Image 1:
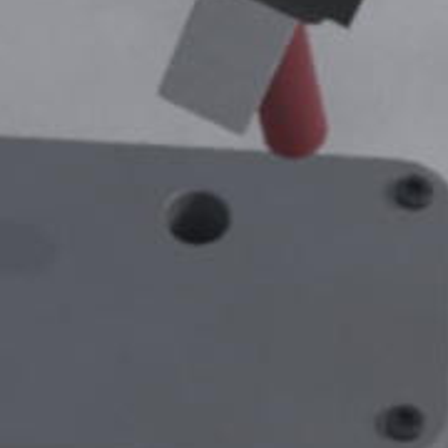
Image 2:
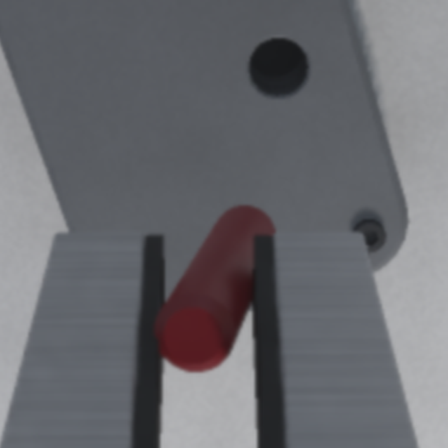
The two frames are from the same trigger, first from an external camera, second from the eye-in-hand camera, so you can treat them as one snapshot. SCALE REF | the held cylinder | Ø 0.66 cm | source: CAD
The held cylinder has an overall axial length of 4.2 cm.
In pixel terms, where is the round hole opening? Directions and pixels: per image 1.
(197, 216)
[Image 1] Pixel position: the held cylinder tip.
(296, 135)
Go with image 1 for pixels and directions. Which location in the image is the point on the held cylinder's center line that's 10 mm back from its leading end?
(284, 82)
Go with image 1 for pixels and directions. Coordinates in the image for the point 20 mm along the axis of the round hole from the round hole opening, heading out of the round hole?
(198, 104)
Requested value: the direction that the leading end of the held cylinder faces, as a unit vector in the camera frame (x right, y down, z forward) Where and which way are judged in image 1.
[0.10, 0.46, 0.88]
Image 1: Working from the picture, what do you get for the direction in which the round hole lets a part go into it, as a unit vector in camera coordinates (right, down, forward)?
[-0.05, 0.53, 0.85]
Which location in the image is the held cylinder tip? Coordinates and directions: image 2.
(245, 234)
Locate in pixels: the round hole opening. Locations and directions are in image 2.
(278, 67)
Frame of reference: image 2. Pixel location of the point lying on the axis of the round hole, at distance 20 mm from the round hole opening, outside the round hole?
(286, 107)
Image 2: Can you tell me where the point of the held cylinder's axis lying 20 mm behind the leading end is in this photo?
(224, 276)
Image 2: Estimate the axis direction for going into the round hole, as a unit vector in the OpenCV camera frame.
[0.00, -0.34, 0.94]
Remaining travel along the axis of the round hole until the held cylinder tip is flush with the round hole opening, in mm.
26.2 mm
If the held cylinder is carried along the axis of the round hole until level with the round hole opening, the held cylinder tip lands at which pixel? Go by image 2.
(240, 167)
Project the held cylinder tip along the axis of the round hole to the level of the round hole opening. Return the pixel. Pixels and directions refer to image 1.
(289, 282)
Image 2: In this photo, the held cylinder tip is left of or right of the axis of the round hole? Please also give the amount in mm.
4.4 mm left
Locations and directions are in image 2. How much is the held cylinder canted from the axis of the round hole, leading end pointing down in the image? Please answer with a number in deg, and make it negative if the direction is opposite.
7
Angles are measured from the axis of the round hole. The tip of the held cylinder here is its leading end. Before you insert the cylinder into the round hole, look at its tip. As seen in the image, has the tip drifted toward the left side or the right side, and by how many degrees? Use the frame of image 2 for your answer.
The right side, 7 degrees
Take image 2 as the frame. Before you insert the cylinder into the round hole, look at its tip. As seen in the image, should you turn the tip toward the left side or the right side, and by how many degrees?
The left side, 7 degrees
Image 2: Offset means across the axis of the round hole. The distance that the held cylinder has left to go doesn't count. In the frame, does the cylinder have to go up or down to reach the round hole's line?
It has to go up in the frame.
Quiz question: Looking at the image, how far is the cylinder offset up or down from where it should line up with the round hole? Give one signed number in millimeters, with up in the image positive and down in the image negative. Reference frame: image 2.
-12.1 mm
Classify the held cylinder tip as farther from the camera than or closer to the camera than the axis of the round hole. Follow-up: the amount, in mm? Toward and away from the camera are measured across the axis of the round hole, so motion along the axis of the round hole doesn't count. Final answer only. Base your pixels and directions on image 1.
8.1 mm closer
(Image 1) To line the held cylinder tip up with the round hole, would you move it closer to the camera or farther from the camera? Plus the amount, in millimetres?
8.1 mm farther
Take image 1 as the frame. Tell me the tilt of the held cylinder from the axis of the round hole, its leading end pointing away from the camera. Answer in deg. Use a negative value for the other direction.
4
